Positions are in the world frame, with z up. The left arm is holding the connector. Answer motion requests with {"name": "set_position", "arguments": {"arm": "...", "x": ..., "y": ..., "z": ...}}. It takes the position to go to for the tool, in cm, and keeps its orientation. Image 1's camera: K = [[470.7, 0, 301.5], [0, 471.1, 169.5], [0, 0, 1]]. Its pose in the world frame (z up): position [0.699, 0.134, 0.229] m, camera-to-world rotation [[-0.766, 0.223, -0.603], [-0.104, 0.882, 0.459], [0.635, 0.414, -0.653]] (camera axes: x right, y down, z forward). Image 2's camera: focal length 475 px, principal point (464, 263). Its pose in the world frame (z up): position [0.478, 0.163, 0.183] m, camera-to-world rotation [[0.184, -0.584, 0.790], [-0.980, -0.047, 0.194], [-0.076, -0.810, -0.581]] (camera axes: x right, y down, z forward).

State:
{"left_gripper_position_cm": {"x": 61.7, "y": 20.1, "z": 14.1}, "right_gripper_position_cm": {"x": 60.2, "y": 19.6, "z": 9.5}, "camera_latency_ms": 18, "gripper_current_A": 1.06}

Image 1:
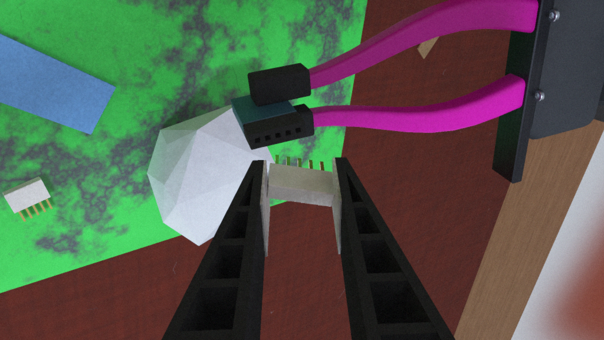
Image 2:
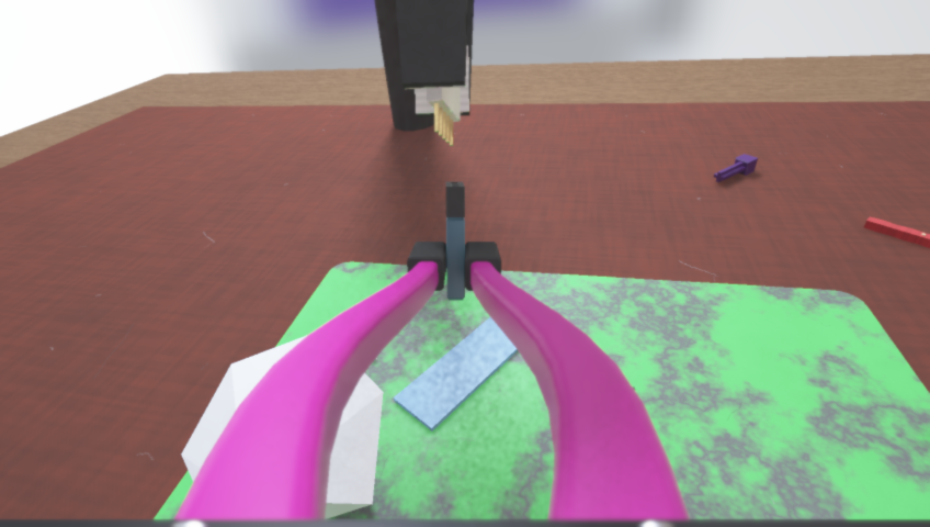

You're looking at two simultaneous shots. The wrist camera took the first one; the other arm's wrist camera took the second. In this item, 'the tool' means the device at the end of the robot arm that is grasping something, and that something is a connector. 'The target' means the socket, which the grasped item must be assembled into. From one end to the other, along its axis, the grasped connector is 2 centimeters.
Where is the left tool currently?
{"x": 61.7, "y": 20.1, "z": 14.1}
